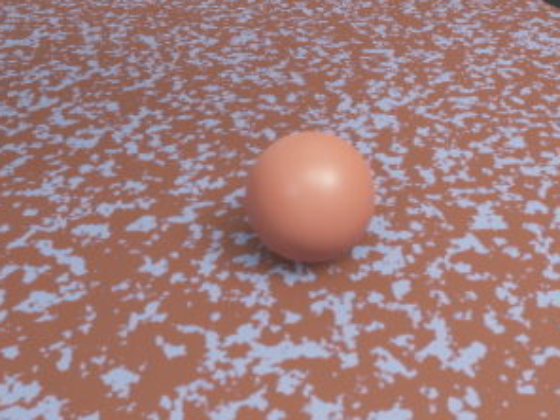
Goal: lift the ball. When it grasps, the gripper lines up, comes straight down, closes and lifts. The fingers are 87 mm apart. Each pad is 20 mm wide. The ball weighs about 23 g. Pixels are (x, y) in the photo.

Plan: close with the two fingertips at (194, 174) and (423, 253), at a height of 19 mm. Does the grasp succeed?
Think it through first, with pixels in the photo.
Way in: clear.
The fingers overlap it by 22 mm from their tips.
Width at the pads: 41 mm
Once gripped, the pads press on it head-on.
Weight: about 23 g
Center of mass: (311, 196), 7 mm horizontally from the middle of where it's gripped
The pads can hold that.
Answer: Yes.
